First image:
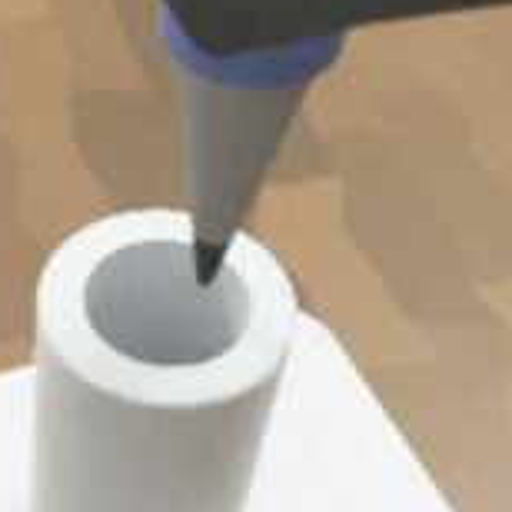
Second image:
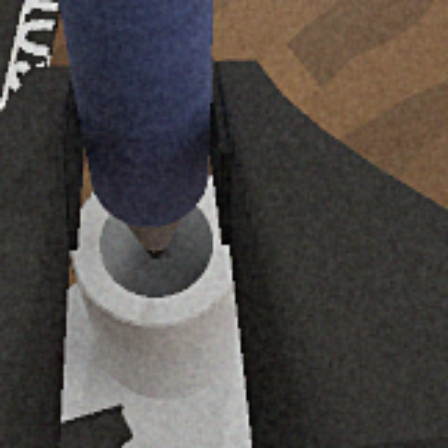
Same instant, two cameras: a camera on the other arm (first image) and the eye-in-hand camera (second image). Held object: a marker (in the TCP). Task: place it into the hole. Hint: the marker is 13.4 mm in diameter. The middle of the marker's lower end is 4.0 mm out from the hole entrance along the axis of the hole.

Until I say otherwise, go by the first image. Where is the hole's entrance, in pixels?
[166, 301]

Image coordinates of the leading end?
[204, 281]

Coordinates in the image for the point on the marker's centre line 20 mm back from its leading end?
[236, 110]

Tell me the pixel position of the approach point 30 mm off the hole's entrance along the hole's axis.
[208, 43]

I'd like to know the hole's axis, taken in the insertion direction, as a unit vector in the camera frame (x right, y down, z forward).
[0.04, 0.62, 0.79]

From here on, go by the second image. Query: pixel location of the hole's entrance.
[156, 243]

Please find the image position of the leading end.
[156, 254]

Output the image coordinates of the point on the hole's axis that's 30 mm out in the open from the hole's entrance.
[146, 155]

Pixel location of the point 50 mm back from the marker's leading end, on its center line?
[142, 81]

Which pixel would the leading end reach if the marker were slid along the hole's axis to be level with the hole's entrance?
[157, 264]

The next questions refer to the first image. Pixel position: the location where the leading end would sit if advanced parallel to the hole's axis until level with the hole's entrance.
[198, 310]

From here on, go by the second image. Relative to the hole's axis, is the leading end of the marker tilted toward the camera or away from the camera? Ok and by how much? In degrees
0°

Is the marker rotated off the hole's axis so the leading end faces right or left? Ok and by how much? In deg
left, 1°

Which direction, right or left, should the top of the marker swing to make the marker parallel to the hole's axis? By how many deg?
left, 1°

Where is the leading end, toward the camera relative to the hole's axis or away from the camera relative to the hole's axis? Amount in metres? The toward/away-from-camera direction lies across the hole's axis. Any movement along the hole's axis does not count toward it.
toward, 0.0030 m

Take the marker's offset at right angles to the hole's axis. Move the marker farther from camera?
Yes

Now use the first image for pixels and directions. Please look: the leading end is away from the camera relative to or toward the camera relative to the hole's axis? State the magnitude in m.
toward, 0.0005 m
